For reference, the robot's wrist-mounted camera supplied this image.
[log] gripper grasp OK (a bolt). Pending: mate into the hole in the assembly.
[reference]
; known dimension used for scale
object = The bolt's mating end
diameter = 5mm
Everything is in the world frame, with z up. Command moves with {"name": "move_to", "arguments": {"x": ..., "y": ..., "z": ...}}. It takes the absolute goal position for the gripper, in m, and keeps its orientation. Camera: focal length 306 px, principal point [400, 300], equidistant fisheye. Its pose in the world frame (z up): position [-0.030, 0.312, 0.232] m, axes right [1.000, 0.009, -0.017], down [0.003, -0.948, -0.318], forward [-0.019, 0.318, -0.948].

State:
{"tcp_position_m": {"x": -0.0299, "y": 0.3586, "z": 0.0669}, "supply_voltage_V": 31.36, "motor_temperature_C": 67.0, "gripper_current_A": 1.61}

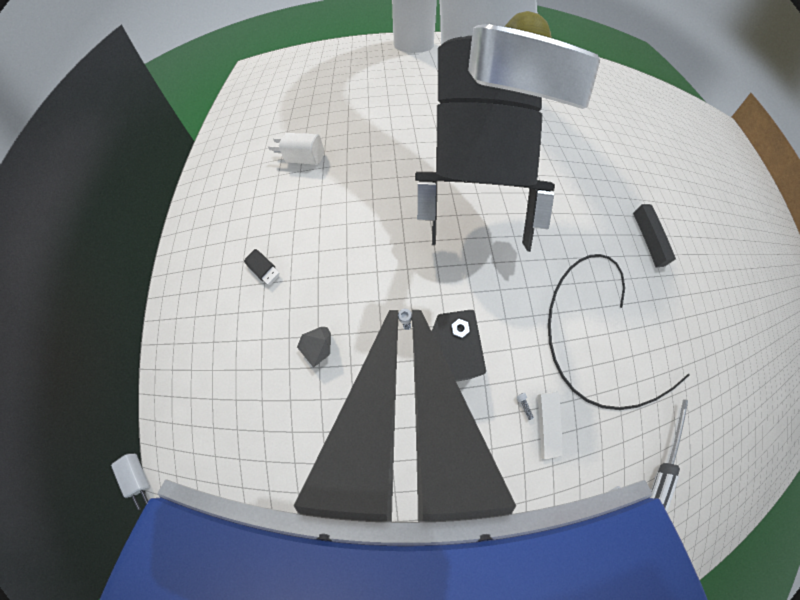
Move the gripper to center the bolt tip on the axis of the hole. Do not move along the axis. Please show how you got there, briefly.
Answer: Now at {"x": -0.0299, "y": 0.3586, "z": 0.0669}
Move by {"x": 0.0342, "y": 0.0004, "z": 0.0000}
x: -0.0299 + 0.0342 = 0.0043
y: 0.3586 + 0.0004 = 0.3590
z: 0.0669 + 0.0000 = 0.0669
Answer: {"name": "move_to", "arguments": {"x": 0.0043, "y": 0.3590, "z": 0.0669}}
